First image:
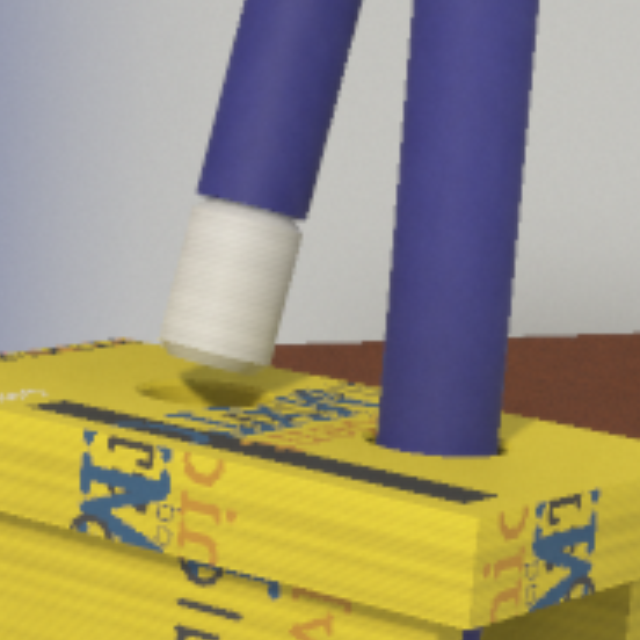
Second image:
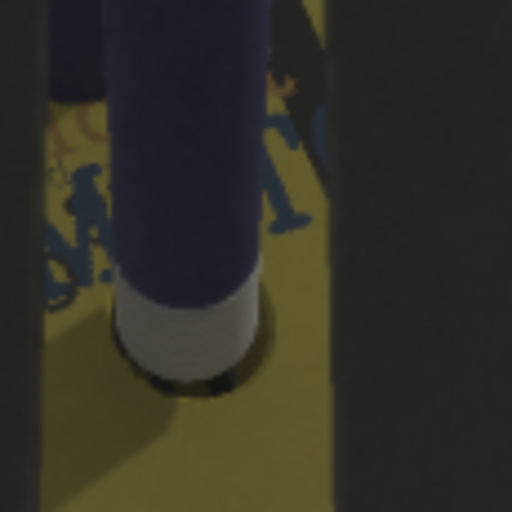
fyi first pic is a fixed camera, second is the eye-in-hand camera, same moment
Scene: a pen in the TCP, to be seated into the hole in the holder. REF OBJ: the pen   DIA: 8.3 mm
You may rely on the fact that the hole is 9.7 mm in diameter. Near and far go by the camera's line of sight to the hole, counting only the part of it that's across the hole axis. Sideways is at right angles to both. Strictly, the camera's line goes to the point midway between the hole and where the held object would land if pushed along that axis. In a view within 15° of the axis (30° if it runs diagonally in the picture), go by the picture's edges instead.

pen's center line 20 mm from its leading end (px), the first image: [278, 97]
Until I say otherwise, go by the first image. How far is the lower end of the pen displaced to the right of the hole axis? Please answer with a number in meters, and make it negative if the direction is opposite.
0.0002
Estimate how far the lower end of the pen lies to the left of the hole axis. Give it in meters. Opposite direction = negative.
-0.0002
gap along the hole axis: 0.0019 m
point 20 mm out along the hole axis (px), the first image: [225, 117]
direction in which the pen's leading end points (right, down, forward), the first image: [-0.25, 0.97, 0.07]
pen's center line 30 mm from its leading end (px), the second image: [186, 102]
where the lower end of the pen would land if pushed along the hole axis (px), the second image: [179, 333]
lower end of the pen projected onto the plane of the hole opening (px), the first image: [209, 390]
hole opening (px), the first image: [206, 393]
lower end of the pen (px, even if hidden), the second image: [186, 320]
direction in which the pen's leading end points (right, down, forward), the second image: [0.00, 0.54, 0.84]
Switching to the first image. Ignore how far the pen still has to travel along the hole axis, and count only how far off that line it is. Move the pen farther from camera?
No
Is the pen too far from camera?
Yes
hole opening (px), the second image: [191, 320]
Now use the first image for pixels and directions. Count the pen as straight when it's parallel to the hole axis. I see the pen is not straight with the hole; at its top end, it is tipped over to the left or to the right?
It is tipped to the right.
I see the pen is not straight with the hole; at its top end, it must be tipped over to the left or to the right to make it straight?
It must be tipped to the left.
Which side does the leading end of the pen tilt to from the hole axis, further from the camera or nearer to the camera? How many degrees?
nearer, 8.6°
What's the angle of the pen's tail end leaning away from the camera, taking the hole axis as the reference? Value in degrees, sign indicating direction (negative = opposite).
8.6
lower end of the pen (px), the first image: [210, 365]
